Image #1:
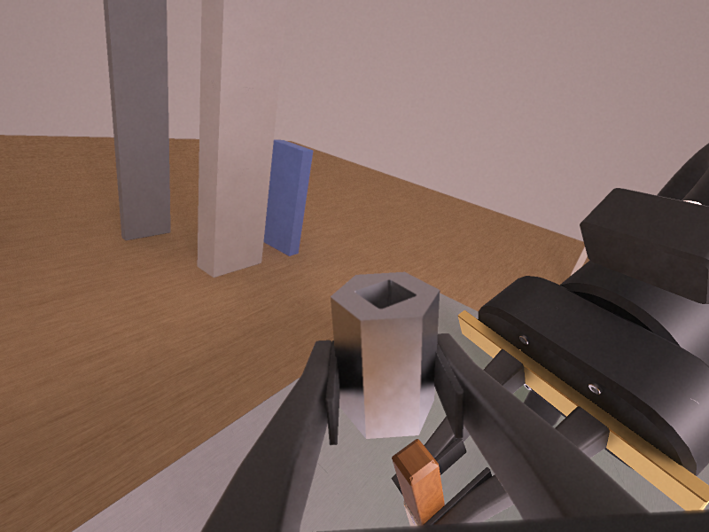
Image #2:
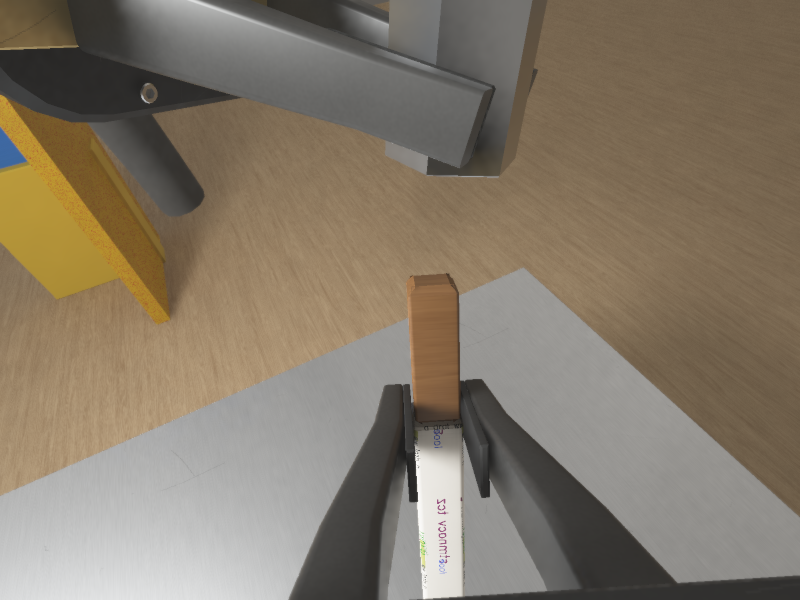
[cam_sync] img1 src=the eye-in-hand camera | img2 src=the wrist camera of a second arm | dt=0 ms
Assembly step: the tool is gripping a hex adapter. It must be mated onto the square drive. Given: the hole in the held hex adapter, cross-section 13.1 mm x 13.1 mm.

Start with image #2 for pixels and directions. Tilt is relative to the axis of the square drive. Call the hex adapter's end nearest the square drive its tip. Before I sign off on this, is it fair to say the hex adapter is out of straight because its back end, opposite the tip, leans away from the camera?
No

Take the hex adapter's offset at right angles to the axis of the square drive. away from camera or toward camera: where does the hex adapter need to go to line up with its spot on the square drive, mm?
toward camera, 3 mm

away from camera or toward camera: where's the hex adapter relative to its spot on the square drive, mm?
away from camera, 3 mm

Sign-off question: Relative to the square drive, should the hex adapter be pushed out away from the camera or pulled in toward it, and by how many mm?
In toward the camera, 3 mm

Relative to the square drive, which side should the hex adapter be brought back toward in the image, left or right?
Left

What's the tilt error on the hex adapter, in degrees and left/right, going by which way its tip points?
7° left

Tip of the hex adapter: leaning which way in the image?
Left

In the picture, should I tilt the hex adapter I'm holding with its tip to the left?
No
